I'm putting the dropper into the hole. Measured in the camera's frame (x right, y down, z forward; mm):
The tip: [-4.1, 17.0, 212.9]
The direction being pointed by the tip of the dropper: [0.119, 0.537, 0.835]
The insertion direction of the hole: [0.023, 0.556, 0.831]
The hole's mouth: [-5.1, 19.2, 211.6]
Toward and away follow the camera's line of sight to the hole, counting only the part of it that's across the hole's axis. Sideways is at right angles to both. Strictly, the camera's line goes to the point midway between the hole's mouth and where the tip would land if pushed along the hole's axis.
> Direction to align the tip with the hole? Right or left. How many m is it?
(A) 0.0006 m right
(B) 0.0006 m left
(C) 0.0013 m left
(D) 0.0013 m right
C

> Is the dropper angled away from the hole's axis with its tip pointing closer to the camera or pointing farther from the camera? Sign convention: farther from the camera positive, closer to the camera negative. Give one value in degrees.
+1

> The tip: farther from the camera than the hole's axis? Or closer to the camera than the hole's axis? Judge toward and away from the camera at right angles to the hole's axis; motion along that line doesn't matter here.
farther
